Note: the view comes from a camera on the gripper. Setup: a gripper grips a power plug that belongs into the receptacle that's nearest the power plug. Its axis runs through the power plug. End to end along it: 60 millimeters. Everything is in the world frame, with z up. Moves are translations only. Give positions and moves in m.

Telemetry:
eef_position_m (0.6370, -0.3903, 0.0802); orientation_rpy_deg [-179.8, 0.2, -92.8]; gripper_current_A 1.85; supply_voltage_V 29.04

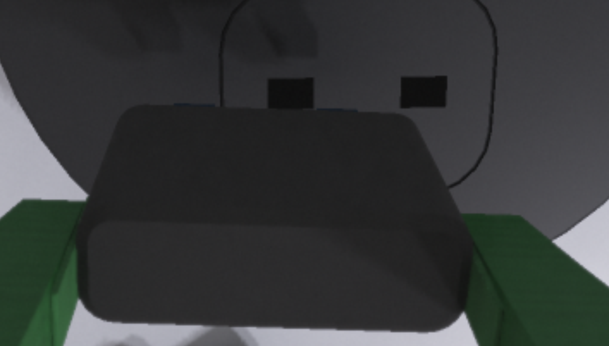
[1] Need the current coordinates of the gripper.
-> (0.6370, -0.3903, 0.0802)
